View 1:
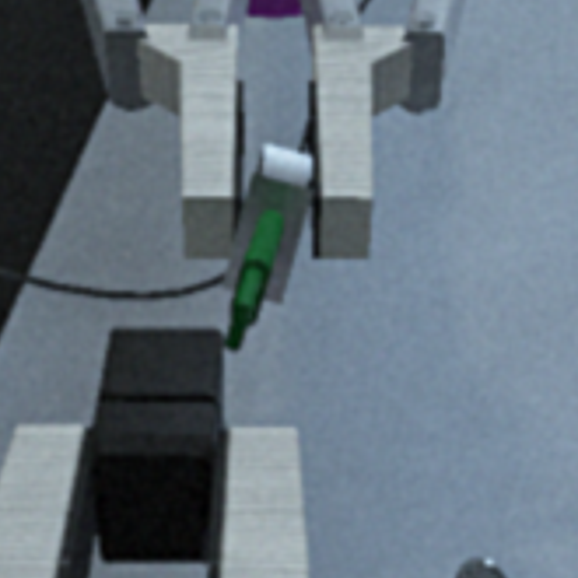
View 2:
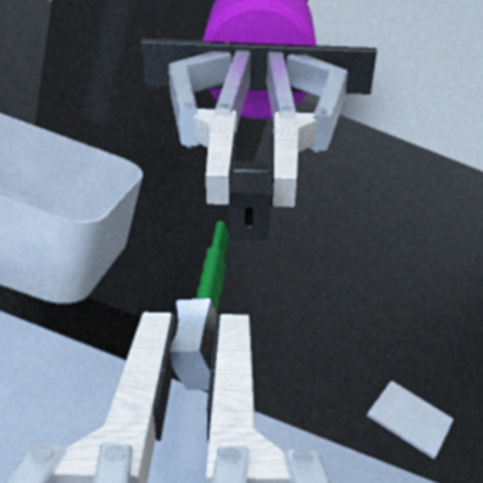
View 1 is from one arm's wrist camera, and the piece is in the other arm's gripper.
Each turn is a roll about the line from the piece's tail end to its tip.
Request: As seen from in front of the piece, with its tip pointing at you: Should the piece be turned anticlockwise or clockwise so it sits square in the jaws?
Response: anticlockwise
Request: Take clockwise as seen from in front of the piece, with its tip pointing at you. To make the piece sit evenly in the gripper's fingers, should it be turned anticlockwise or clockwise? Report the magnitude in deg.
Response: 14° anticlockwise
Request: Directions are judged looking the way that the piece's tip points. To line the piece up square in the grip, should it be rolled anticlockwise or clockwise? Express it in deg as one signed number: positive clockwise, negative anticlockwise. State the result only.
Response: 14
